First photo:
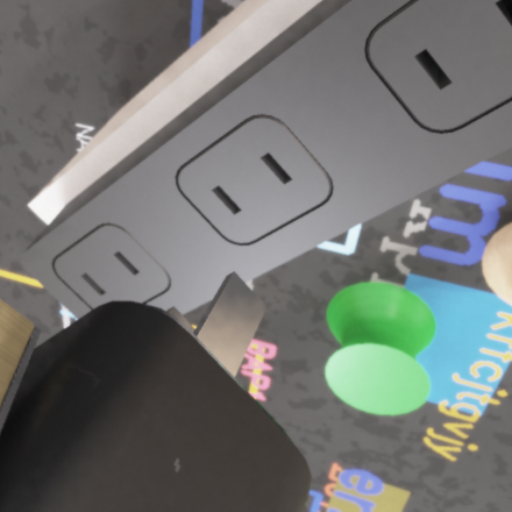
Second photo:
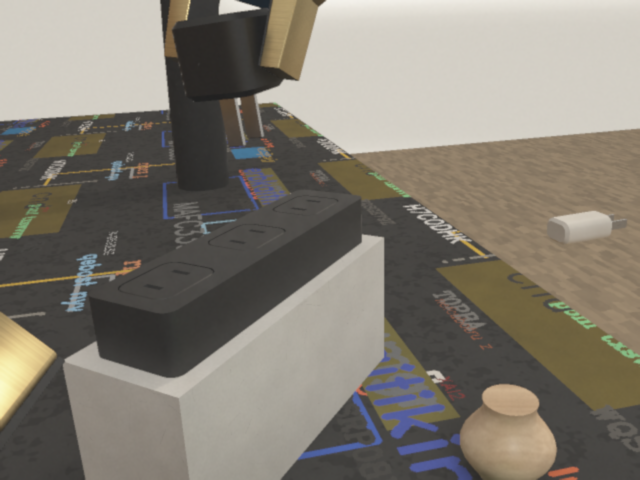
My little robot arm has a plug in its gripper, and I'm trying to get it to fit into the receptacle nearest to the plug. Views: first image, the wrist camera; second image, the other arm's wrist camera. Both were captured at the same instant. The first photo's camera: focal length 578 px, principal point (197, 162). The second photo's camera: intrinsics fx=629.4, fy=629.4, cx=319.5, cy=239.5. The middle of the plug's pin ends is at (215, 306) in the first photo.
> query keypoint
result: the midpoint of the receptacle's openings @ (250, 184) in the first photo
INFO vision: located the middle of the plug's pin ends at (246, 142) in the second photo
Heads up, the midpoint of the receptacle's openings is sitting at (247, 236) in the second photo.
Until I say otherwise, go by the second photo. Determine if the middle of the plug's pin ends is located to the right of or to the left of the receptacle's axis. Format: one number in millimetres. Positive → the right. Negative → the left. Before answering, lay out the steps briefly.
Tip at (246, 142), receptacle at (247, 236)
Gap along the axis ≈ 34.6 mm
Pushed straight in, it lands at (253, 233)
Its miss has a component of 6.5 px to the right
Scale that way ≈ 2.68 px/mm
Offset = 6.5 / 2.68 = 2.4 mm
Answer: +2.4

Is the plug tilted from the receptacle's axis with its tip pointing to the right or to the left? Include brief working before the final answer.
Tip at (246, 142)
30 mm back along its center line: (230, 56)
If it were straight, that would be at (240, 55)
The difference has a component of 9.5 px to the left
At about 2.94 px/mm, that's 9.5 / 2.94 = 3.2 mm
Its rear end leans asin(3.2 / 30) = 6° that way, so its tip points to the right
Answer: Right

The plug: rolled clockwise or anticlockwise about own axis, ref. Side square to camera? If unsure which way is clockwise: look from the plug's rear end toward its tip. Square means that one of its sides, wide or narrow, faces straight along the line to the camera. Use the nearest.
Clockwise

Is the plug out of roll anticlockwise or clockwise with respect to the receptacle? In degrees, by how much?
3° anticlockwise

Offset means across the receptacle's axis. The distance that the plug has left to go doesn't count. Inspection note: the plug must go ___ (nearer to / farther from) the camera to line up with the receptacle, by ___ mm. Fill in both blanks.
Nearer to, 3.3 mm

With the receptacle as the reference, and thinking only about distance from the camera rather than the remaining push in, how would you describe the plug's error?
Further from the camera than the target

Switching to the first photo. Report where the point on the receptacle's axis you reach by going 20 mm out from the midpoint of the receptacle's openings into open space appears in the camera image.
(222, 251)

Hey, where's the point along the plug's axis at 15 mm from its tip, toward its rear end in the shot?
(166, 393)

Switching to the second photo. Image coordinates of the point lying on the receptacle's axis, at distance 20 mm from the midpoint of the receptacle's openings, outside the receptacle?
(243, 184)

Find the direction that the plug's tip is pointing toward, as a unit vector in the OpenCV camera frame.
[0.14, 0.93, 0.34]

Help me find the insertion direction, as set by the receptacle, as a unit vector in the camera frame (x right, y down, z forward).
[0.04, 0.94, 0.34]

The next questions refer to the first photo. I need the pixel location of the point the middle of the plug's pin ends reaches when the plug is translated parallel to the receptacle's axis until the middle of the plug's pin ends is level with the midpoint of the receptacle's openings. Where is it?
(267, 174)
